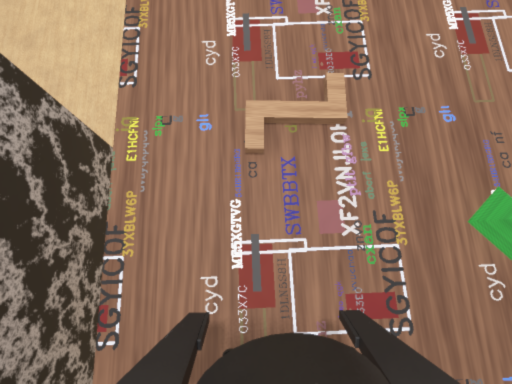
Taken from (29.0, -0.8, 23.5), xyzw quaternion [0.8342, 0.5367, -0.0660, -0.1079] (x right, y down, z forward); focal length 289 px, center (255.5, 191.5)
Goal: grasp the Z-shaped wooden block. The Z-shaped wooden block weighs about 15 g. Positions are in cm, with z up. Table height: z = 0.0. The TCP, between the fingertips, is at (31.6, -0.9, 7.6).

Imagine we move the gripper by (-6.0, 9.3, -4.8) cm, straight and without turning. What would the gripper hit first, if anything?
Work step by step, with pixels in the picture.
Path of the gripper's tip: (274, 315) to (347, 171)
Height above the table: 7.6 cm to 2.8 cm
Nothing is in the way.
Answer: Nothing
